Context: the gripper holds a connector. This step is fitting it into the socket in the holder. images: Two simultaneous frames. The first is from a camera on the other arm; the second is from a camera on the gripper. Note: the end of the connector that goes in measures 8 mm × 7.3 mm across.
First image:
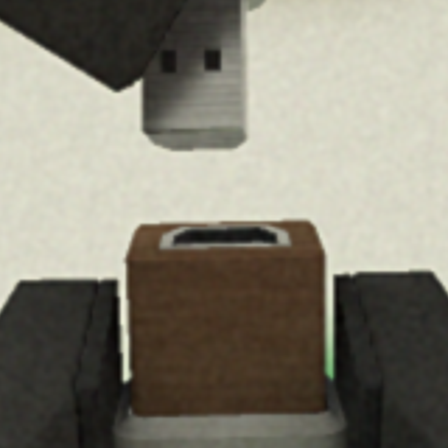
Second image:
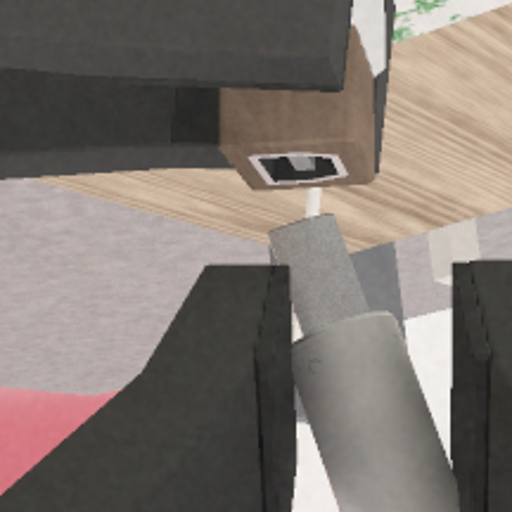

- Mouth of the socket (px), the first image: (225, 236)
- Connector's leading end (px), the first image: (198, 141)
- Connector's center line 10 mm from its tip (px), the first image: (197, 21)
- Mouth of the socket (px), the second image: (300, 167)
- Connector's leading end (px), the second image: (302, 230)
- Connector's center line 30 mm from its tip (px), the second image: (397, 496)
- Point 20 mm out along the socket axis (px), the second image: (301, 346)
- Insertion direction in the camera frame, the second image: [-0.01, -0.98, 0.21]
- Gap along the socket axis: 7.8 mm
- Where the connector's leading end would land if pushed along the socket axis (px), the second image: (301, 161)
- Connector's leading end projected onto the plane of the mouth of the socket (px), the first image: (200, 235)
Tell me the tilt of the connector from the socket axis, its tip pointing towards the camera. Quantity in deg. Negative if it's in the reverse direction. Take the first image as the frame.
19
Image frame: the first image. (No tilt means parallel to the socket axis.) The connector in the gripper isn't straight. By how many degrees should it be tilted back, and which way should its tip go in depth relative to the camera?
19°, tip away from the camera
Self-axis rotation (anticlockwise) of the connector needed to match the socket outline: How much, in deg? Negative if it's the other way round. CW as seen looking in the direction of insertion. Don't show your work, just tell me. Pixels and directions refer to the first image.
8
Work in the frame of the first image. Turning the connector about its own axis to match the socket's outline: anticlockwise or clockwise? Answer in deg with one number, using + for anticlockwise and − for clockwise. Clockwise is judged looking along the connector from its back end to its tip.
8
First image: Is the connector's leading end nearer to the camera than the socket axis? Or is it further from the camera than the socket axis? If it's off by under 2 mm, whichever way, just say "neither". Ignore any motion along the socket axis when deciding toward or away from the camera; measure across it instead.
neither
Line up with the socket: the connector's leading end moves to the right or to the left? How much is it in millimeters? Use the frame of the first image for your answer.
Right, 2.0 mm
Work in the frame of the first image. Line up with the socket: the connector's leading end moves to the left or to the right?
Right
